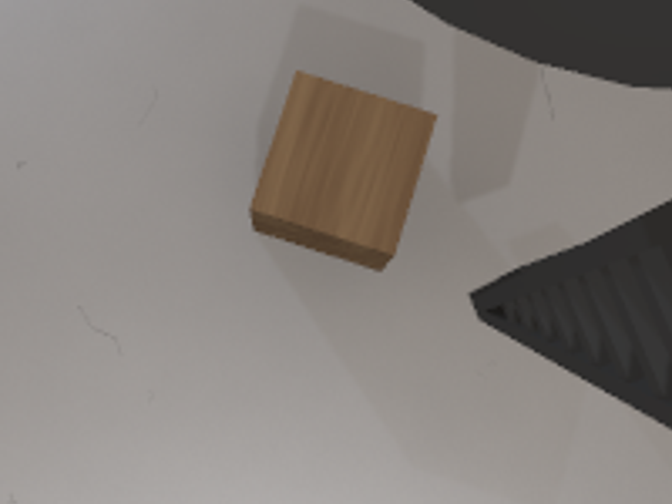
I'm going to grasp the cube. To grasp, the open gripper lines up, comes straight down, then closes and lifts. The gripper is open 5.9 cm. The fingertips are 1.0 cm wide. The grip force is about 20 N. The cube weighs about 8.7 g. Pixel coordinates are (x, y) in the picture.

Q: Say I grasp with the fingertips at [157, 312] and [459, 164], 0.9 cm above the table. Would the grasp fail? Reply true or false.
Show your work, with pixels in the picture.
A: Way in: clear.
The fingers overlap it by 1.6 cm from their tips.
They meet a corner or a slope.
That's too steep for friction to hold.
Answer: true
